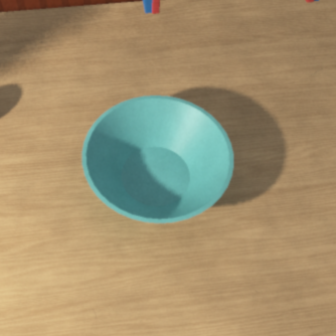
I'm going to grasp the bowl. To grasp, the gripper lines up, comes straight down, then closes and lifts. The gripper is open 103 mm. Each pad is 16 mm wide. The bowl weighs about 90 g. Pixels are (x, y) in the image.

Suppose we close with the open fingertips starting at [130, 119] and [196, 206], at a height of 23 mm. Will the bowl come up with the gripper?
No.
